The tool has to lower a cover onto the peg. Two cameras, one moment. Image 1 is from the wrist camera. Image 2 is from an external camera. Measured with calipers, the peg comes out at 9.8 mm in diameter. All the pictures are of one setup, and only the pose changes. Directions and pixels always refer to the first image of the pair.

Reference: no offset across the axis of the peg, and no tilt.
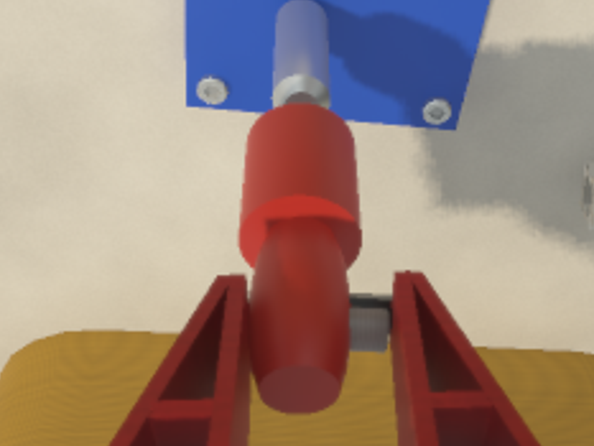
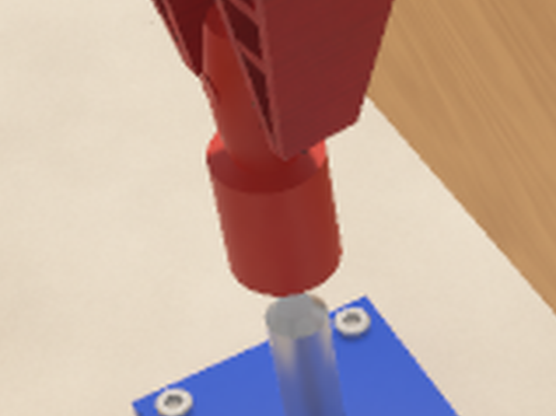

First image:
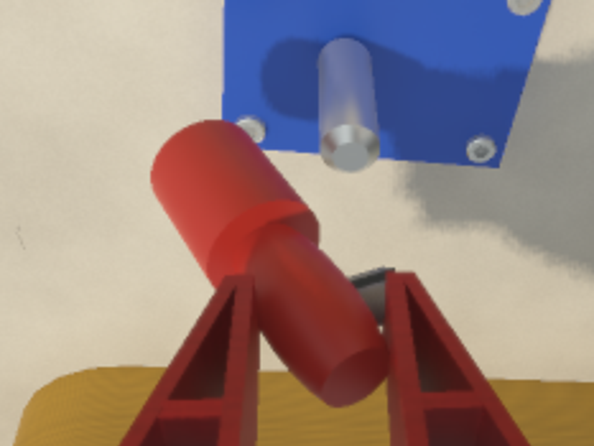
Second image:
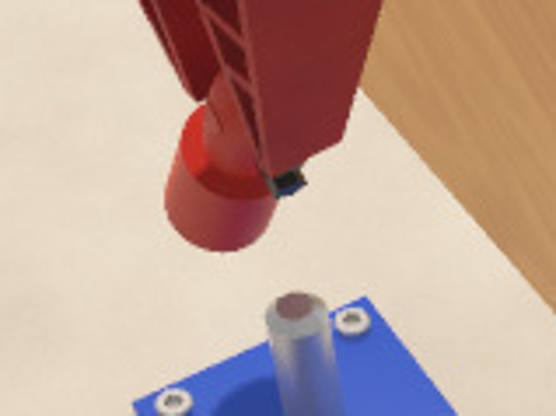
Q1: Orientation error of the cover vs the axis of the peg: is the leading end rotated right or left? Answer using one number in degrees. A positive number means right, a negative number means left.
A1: -27
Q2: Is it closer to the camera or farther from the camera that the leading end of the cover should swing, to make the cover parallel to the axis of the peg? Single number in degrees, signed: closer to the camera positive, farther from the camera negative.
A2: +4
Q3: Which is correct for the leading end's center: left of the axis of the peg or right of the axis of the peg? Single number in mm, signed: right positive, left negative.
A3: -23
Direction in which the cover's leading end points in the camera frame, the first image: [-0.52, -0.60, 0.61]
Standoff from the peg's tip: 4 mm

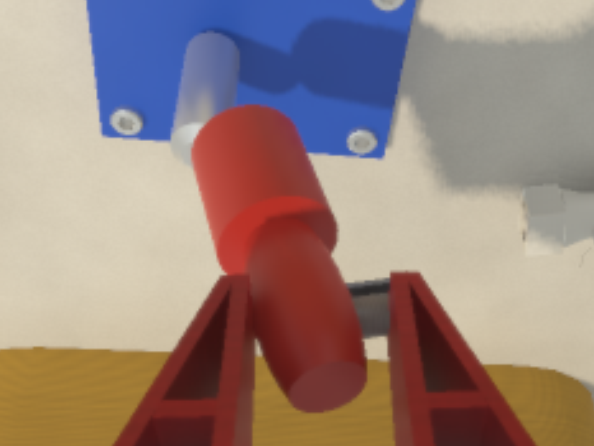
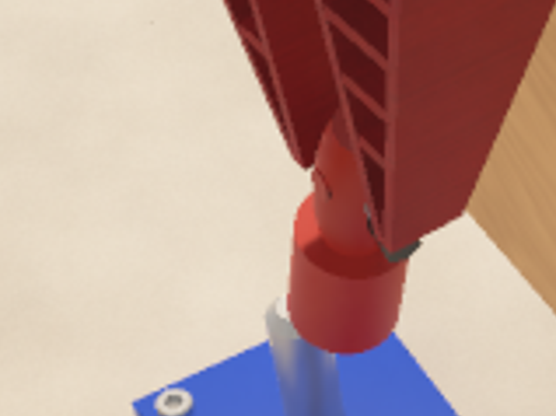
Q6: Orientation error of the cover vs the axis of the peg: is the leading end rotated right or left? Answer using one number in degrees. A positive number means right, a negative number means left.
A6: -14
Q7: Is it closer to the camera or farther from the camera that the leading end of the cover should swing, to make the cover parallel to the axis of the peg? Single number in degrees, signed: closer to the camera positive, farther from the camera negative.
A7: +5
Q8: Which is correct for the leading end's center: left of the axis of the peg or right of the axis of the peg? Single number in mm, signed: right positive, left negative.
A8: +7
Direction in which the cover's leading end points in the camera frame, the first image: [-0.31, -0.68, 0.66]
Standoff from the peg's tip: 4 mm

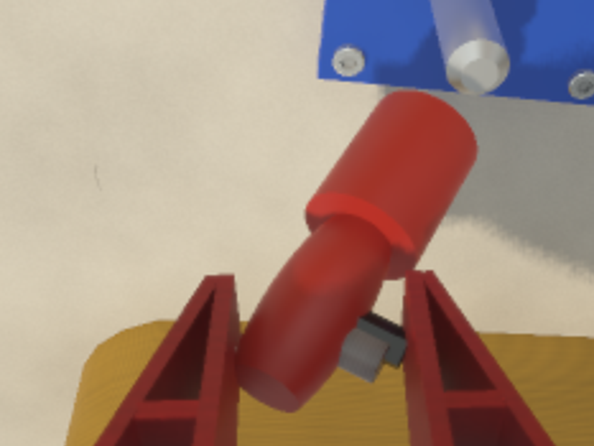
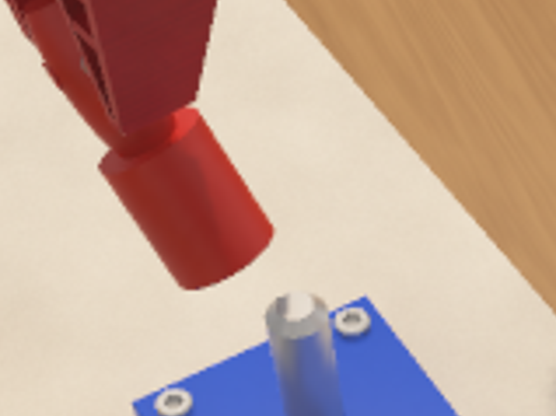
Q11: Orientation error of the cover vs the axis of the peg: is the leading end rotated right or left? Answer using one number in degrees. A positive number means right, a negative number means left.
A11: +31
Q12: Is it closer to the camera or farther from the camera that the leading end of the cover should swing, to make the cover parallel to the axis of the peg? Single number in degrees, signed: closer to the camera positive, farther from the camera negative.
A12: -1
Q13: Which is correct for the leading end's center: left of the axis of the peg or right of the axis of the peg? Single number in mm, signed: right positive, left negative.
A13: -10
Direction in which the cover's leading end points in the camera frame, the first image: [0.44, -0.73, 0.53]
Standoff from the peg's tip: 8 mm
